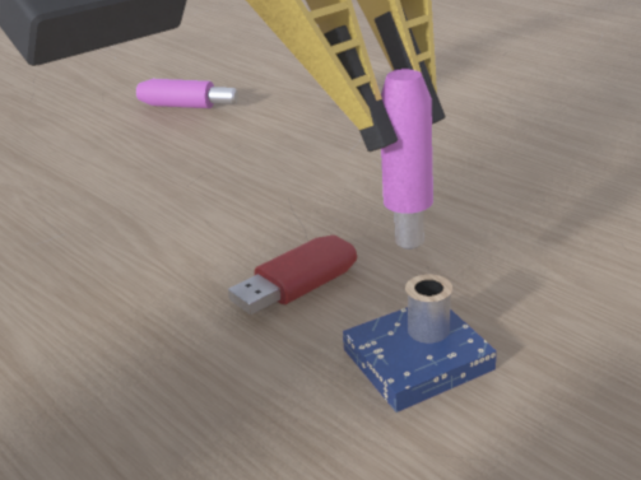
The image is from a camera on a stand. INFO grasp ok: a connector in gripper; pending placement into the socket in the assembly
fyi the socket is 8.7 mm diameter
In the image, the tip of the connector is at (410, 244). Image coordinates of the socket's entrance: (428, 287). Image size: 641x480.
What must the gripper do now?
Move the connector 5 mm right and 5 mm towards the camera. Then slide it straight in.
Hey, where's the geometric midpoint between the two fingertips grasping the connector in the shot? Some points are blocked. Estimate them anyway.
(408, 134)
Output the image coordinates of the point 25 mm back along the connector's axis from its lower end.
(407, 166)
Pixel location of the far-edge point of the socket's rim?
(428, 279)
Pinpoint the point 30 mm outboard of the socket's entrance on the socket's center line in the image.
(429, 197)
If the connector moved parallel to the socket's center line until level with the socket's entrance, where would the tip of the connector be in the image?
(410, 278)
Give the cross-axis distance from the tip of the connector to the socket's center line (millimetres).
7
